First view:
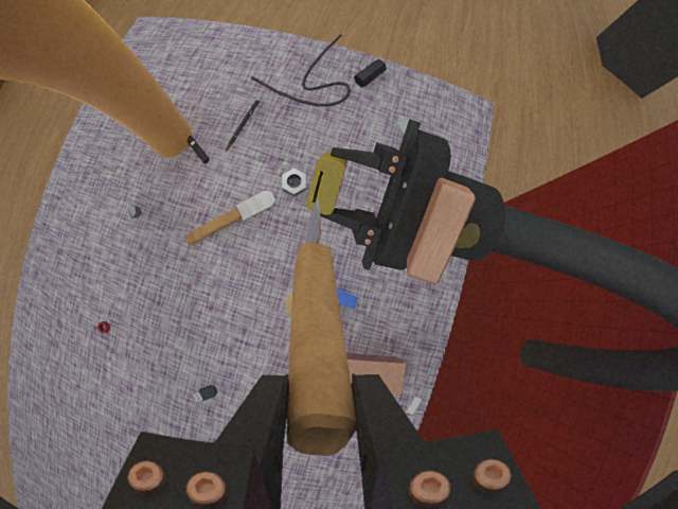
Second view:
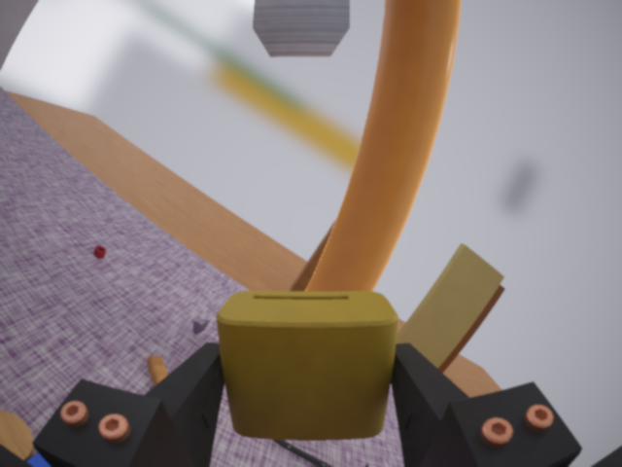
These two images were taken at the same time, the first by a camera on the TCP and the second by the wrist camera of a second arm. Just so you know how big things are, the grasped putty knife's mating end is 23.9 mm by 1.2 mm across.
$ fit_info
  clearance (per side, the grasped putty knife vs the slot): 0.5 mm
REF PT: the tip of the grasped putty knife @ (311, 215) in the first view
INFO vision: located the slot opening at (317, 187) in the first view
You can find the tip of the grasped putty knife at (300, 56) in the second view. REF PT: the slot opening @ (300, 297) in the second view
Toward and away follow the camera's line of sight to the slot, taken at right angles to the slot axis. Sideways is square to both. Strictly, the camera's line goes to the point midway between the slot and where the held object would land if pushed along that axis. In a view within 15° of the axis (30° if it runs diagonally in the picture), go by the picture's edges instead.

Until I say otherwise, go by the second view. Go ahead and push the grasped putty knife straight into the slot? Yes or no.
No. Tilt the grasped putty knife's tail end 9° away from the viewer, pivoting on its tip. Shift the grasped putty knife 4.7 mm away from the viewer. Then push it straight in.
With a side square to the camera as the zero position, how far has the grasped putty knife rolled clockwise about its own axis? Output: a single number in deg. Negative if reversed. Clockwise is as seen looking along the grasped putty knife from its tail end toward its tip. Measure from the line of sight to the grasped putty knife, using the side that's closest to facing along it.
4
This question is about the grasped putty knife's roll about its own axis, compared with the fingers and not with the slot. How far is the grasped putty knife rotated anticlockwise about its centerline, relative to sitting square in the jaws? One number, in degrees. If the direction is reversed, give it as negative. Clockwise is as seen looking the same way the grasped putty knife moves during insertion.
-16
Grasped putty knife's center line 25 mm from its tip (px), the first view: (312, 233)
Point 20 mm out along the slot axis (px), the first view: (313, 194)
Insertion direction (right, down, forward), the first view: [0.07, -0.42, 0.91]
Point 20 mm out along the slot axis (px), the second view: (299, 220)
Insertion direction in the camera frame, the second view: [0.00, 0.99, 0.12]
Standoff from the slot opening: 60.3 mm
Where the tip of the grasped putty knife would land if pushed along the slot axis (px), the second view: (300, 304)
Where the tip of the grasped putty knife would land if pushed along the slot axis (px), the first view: (323, 188)
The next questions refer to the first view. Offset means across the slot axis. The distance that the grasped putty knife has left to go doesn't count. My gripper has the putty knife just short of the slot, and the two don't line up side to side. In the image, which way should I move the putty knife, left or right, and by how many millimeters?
Left, 4.6 mm
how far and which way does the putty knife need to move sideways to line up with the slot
4.6 mm left
